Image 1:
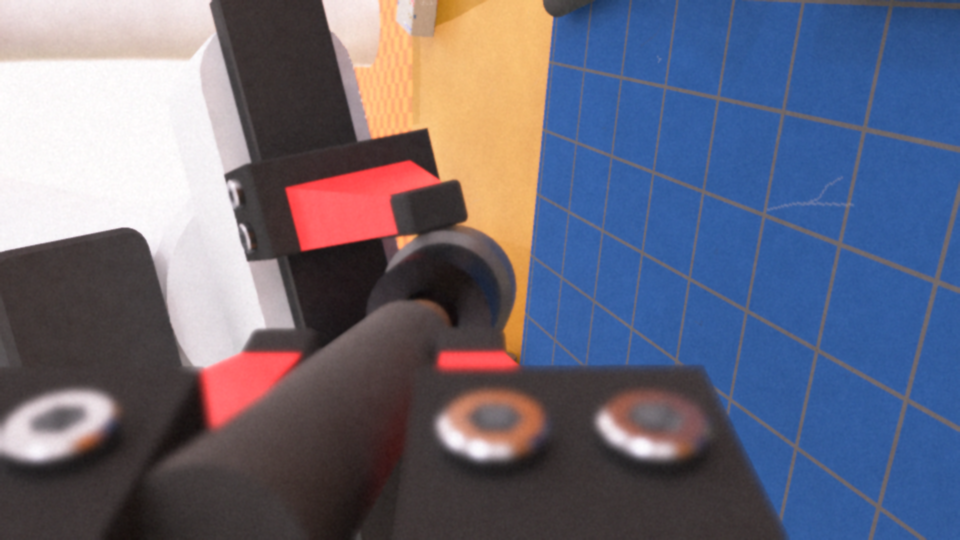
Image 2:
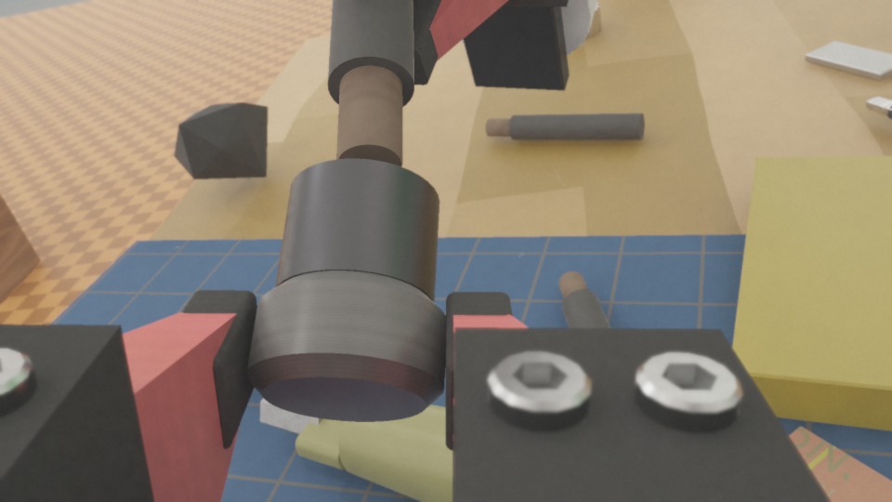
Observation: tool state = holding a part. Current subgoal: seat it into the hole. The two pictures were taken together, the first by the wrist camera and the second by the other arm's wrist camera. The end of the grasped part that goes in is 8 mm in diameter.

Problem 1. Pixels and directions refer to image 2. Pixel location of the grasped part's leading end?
(369, 164)
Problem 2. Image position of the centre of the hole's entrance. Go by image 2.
(365, 199)
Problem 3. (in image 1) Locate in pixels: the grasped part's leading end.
(422, 329)
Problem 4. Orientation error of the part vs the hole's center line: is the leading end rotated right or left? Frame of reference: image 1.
left
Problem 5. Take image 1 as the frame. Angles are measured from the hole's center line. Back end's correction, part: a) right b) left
b
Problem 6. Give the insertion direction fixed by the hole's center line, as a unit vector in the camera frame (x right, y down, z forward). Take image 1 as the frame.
[0.13, -0.19, 0.97]
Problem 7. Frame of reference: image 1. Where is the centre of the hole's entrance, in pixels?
(428, 320)
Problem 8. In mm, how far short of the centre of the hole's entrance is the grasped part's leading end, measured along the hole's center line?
5 mm
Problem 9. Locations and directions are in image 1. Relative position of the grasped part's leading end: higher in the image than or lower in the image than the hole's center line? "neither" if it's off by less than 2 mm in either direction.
neither
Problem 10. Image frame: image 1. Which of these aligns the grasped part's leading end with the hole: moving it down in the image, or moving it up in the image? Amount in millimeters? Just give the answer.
0 mm
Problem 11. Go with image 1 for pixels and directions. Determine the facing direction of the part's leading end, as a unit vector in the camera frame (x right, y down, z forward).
[0.08, -0.10, 0.99]
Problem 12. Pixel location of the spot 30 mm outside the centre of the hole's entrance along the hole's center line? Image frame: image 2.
(385, 5)
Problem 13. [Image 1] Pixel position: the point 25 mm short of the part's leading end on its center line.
(383, 372)
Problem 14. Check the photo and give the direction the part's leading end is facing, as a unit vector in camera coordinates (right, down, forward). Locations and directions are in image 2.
[0.03, 0.87, -0.50]
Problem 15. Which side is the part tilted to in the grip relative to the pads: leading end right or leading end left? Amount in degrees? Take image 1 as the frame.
5° right
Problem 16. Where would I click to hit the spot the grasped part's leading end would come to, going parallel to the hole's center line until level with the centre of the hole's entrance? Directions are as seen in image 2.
(366, 200)
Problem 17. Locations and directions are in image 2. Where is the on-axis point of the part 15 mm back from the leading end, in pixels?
(371, 70)
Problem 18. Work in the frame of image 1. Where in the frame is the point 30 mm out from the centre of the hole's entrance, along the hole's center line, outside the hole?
(371, 393)
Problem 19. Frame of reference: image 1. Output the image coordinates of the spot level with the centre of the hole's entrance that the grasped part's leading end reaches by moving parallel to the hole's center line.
(429, 320)
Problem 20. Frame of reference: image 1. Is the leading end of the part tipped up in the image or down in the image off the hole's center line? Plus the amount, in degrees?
5° down
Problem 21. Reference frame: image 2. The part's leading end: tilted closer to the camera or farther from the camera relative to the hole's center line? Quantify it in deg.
4° closer
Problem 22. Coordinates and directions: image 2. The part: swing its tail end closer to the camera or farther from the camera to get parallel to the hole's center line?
closer
